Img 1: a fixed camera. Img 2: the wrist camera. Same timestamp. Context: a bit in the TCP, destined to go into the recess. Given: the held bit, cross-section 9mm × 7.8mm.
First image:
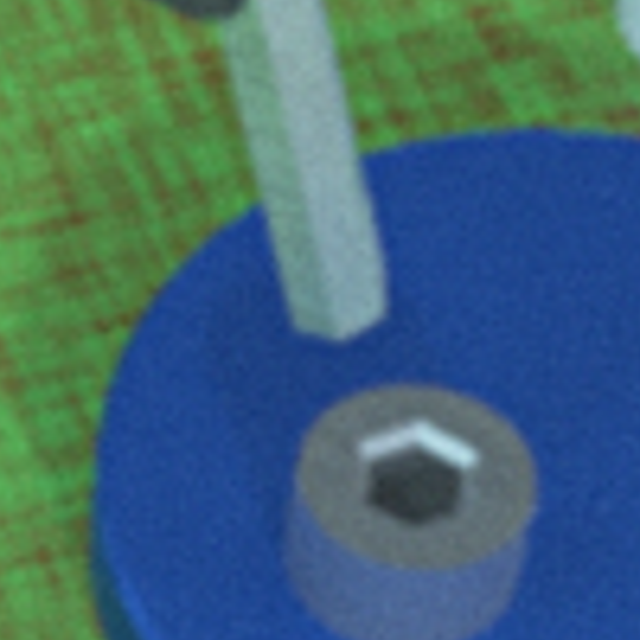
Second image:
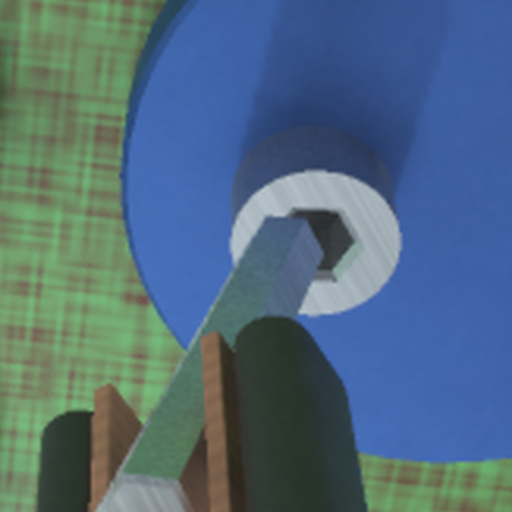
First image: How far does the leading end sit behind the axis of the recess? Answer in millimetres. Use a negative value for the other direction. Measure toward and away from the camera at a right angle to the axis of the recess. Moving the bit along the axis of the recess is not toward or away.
5
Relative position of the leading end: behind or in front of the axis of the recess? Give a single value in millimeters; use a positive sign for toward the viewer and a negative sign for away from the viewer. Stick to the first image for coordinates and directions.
-5
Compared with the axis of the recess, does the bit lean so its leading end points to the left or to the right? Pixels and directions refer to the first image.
Right
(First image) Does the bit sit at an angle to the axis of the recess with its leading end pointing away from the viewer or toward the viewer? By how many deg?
3 degrees toward
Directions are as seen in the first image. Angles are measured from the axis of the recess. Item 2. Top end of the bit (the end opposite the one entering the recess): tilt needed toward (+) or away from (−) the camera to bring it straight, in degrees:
3°
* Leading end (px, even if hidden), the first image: x=341, y=307
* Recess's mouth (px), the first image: x=416, y=476
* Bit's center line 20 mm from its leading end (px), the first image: x=300, y=135
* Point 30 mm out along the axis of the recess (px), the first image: x=461, y=248
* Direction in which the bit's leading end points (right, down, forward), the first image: [0.27, 0.61, 0.75]
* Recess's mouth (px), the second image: x=315, y=244
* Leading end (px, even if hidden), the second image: x=285, y=248
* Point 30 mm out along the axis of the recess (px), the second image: x=328, y=391
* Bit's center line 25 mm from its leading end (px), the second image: x=244, y=330
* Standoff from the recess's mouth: 15 mm
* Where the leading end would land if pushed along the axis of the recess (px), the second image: x=281, y=180
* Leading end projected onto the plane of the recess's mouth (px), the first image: x=322, y=421
